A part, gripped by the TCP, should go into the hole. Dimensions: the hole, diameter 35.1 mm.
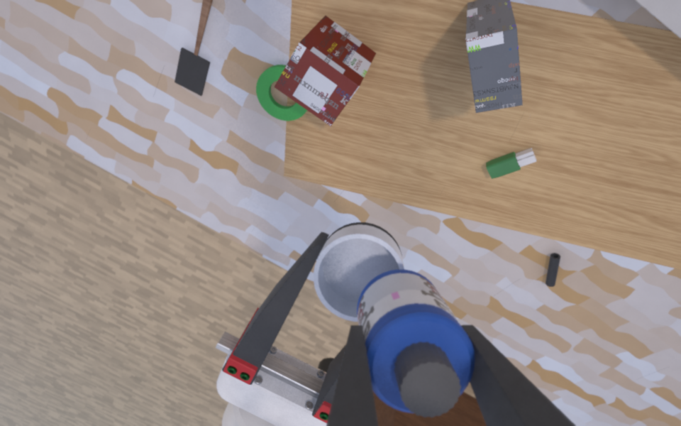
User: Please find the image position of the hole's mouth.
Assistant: (359, 278)
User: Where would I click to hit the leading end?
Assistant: (398, 307)
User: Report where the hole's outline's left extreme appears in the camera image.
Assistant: (318, 278)
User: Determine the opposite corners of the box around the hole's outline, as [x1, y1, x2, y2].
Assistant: [318, 238, 400, 317]
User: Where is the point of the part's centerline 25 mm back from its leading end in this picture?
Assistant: (409, 336)
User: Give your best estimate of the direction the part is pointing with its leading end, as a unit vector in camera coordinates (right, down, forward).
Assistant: [-0.03, -0.19, 0.98]
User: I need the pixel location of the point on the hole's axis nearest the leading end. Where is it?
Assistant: (358, 286)
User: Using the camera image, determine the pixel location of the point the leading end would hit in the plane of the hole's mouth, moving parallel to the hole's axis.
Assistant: (397, 299)
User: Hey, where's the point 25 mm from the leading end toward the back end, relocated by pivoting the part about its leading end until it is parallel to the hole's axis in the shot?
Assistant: (401, 336)
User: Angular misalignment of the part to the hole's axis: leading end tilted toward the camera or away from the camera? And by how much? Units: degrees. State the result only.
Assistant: away, 0.1 deg
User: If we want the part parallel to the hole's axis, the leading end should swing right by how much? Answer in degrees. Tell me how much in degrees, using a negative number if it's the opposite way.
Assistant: 6.4
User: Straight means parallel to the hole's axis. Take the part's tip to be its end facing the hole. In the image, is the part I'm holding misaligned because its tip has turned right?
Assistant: No
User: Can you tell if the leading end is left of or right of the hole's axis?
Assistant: right
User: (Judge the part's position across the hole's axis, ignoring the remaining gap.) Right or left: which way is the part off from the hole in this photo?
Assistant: It's off to the right.
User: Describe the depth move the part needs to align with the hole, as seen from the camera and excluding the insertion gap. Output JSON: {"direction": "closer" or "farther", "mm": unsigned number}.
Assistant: {"direction": "closer", "mm": 9.0}
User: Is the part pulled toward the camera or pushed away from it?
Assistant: pushed
